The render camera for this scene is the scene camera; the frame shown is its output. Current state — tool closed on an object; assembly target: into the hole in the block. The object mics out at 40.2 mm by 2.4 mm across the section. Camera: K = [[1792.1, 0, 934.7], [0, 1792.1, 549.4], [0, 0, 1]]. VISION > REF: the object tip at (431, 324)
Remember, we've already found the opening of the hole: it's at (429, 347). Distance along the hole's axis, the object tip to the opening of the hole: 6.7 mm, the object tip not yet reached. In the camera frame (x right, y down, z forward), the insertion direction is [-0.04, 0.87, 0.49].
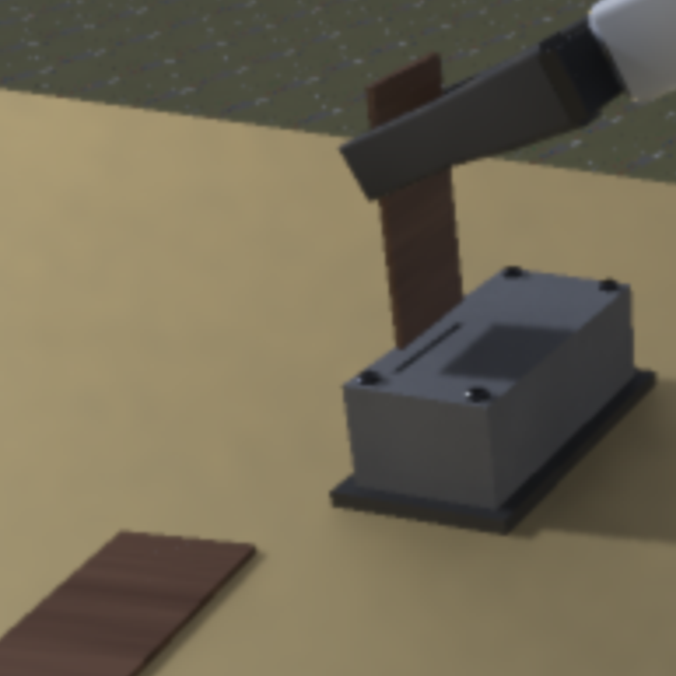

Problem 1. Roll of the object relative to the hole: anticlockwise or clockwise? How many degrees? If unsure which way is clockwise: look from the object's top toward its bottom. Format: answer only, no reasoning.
Anticlockwise, 2 deg

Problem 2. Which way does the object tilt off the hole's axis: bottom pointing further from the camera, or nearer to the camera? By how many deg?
0 deg

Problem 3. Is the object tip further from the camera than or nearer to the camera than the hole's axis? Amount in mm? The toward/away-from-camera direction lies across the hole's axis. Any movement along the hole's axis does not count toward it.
Can't tell exactly from this view: probably between 2 mm nearer and 10 mm further. I'd look again from closer, or from another side.

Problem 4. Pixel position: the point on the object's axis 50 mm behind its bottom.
(413, 162)

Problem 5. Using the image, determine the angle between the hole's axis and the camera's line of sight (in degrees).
67 deg

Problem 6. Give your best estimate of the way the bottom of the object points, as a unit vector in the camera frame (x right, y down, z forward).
[-0.04, 0.87, 0.49]

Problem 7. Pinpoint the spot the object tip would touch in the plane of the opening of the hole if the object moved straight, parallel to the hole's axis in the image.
(433, 345)
